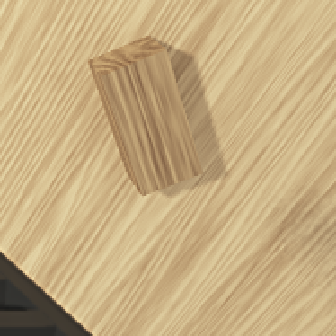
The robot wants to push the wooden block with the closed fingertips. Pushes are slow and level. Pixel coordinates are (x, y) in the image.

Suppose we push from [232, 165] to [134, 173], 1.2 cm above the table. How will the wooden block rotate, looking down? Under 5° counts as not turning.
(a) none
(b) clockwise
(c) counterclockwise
b
